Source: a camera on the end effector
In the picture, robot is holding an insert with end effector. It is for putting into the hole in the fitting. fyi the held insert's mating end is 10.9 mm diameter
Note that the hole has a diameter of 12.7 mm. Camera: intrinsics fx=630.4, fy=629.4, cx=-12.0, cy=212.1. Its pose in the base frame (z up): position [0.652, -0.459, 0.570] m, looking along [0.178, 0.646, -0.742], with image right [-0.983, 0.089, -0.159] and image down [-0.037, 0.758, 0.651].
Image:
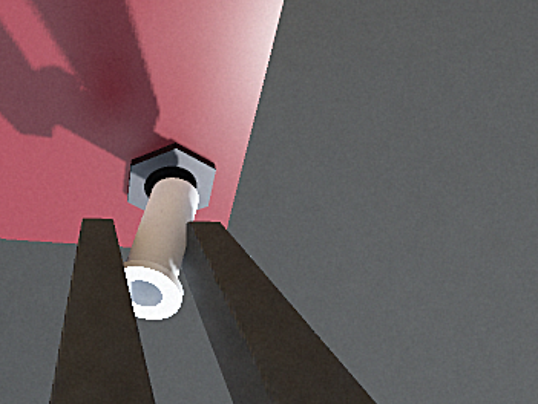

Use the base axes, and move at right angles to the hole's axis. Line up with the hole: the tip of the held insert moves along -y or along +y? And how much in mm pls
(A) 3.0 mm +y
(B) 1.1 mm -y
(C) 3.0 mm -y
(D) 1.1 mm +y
A

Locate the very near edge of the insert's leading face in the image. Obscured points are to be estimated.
x=173, y=177

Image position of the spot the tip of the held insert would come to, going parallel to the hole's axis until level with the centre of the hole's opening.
x=173, y=177

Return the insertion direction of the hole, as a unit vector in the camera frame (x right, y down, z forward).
[0.16, -0.65, 0.74]

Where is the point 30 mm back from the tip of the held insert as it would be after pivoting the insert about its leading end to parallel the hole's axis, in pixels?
x=183, y=290

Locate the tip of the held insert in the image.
x=175, y=196

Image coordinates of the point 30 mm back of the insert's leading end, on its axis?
x=147, y=283

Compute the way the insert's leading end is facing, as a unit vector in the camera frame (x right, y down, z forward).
[0.39, -0.61, 0.69]

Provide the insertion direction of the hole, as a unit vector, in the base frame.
[0.00, 0.00, -1.00]

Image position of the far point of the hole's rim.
x=172, y=205

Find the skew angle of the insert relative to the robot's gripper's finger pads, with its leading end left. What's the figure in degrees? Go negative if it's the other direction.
-19.3

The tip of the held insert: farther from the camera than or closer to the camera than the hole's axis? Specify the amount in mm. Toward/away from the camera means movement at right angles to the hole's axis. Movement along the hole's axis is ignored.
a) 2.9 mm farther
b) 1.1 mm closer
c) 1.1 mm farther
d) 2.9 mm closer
d

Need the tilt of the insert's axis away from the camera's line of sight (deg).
38.3°

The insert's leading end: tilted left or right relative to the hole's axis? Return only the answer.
right

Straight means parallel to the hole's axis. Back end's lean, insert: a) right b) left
b

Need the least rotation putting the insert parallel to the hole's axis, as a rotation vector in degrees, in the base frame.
[-1, -14, 0]

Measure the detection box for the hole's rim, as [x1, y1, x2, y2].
[144, 166, 196, 205]

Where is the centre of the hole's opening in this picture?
x=170, y=186

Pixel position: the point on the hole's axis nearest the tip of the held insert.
x=171, y=206

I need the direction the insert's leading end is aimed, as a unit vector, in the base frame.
[-0.24, 0.01, -0.97]

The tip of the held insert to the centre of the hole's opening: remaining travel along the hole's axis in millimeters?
7.6 mm

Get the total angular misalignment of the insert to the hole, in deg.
14.0°
